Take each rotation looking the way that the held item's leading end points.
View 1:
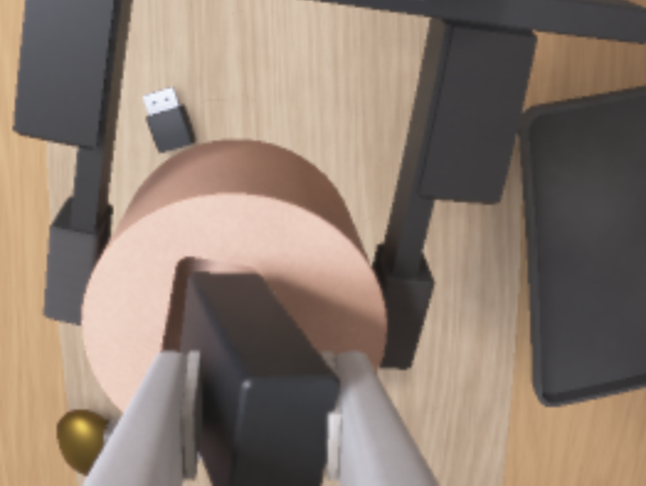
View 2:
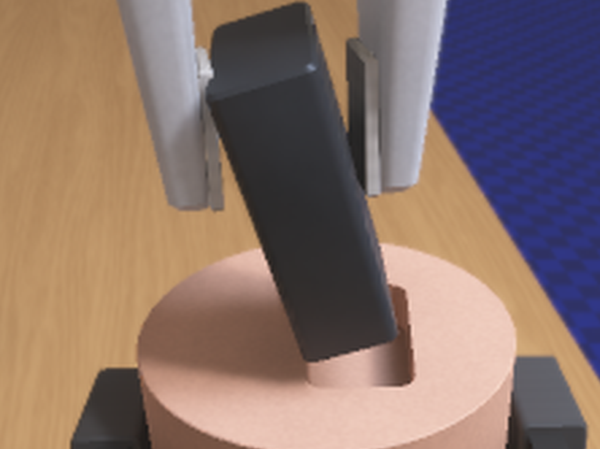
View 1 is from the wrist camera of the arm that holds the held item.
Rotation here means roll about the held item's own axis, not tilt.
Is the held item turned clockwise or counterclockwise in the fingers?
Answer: Clockwise
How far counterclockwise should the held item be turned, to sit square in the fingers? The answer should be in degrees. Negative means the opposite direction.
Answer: 6.7
